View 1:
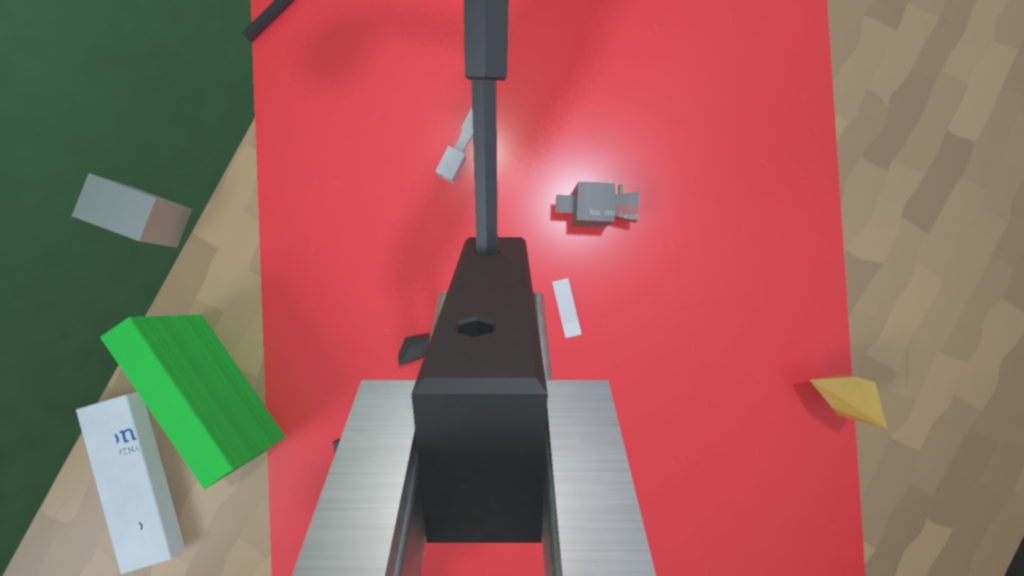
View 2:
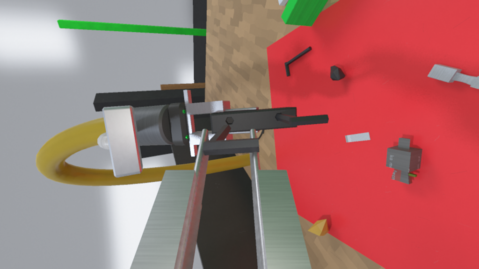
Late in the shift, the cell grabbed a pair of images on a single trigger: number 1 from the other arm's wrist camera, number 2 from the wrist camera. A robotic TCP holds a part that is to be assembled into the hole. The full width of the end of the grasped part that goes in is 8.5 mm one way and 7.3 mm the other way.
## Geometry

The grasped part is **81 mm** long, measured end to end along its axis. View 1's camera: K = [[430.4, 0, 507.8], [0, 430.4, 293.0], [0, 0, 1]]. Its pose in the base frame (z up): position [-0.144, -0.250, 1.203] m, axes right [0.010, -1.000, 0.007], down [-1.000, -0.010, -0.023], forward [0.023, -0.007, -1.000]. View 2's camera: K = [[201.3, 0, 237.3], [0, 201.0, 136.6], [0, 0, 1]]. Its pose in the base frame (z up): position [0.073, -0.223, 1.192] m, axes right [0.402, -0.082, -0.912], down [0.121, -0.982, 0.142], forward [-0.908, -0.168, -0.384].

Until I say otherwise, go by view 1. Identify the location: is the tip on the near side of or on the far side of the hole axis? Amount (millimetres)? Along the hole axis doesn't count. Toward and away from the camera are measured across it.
1 mm to the near side
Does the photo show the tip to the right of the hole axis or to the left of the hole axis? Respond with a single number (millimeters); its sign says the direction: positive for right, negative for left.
3
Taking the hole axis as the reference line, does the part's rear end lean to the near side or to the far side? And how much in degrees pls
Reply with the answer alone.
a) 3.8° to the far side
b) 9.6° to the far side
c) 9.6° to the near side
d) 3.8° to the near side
d
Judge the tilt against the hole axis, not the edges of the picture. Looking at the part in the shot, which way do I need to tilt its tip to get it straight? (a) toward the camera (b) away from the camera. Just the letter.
a
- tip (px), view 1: x=486, y=80
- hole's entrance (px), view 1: x=475, y=326
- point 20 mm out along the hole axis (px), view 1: x=472, y=239
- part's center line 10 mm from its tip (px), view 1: x=486, y=13
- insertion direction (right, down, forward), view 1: [0.00, 0.93, 0.38]
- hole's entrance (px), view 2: x=229, y=120
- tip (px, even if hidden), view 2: x=226, y=128
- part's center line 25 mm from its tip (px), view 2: x=223, y=132
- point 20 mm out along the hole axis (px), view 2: x=229, y=122
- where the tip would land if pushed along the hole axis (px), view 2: x=228, y=123
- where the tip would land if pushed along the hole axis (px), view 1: x=490, y=328
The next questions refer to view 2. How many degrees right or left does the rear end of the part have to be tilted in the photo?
3.6° right.
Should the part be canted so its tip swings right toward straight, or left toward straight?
Left
